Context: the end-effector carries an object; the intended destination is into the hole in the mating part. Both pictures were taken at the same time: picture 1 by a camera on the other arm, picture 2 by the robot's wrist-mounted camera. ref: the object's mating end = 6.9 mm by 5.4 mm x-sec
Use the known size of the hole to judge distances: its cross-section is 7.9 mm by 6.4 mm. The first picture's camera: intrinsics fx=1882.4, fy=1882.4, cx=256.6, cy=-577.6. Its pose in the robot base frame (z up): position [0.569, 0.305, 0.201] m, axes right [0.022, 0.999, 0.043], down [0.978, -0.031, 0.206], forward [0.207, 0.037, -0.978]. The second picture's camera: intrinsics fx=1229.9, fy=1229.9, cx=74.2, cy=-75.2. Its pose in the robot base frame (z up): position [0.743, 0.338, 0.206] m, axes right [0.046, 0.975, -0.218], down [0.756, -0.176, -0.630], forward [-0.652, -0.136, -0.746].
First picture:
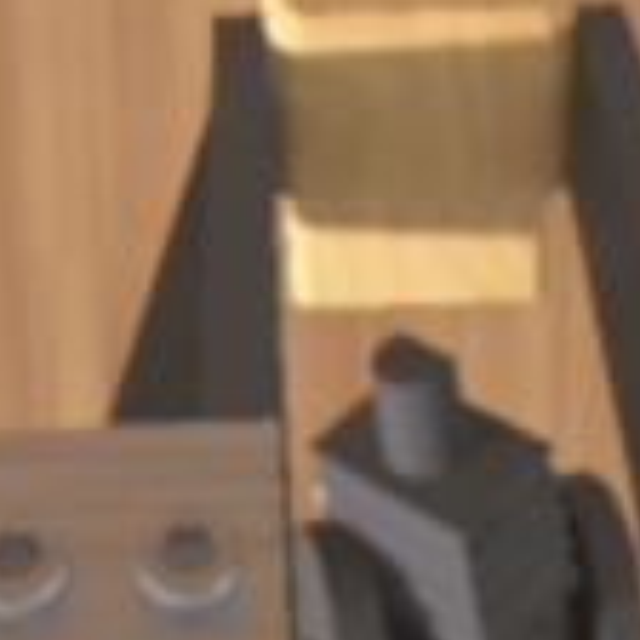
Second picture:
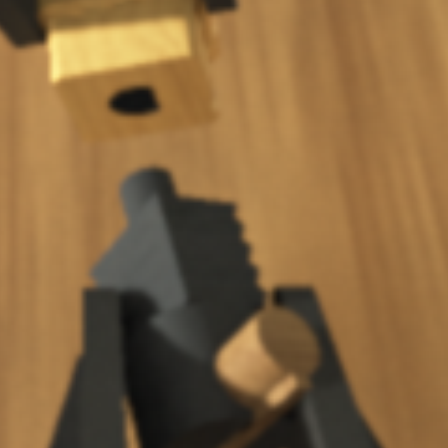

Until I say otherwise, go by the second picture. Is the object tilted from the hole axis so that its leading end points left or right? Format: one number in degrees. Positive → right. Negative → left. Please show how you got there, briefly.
Leading end at (145, 183)
30 mm back along its center line: (214, 424)
If it were straight, that would be at (172, 443)
The difference has a component of 42.9 px right
At about 9.56 px/mm, that's 42.9 / 9.56 = 4.5 mm
Its rear end leans asin(4.5 / 30) = 9° that way, so its leading end points left
Final answer: -9
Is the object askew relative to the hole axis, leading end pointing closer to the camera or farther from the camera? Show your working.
If it were straight, the object would be seen about 65° from end-on
It's seen about 58° from end-on
Its rear end leans 65 - 58 = 7° closer to the camera, so its leading end points farther from the camera
Final answer: Farther
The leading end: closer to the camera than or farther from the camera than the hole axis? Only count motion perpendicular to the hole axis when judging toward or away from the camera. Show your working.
The second picture: leading end at (145, 183), hole at (138, 101)
The first picture: leading end at (411, 357), hole at (408, 217)
Let g be the gap along the axis, d the offset away from the second picture's camera, and s the offset to the right in the second picture
s ≈ -0.1 mm
In the second picture it looks 9.8 mm out along the axis: 0.88 g + 0.48 d = 9.8
In the first picture it looks 10.0 mm out along the axis: 0.78 g - 0.6 d - 0.15 s = 10.0
Solving: g = 11.8 mm, d = -1.3 mm
Final answer: Closer
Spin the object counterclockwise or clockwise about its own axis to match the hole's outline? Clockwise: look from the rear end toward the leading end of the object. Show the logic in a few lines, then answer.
Across its leading end, its midline runs from (126, 180) to (164, 185)
Matched to the hole, that would run from (124, 189) to (167, 176)
So it's rolled about 42° clockwise
Final answer: Counterclockwise
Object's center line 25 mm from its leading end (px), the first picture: (466, 636)
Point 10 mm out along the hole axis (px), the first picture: (408, 326)
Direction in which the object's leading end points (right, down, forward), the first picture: [-0.19, -0.97, -0.16]
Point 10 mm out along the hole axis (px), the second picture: (145, 173)
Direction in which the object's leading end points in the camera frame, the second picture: [-0.19, -0.68, 0.70]
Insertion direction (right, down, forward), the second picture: [-0.06, -0.79, 0.60]
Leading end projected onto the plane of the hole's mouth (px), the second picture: (137, 96)
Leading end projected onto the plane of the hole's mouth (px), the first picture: (411, 227)
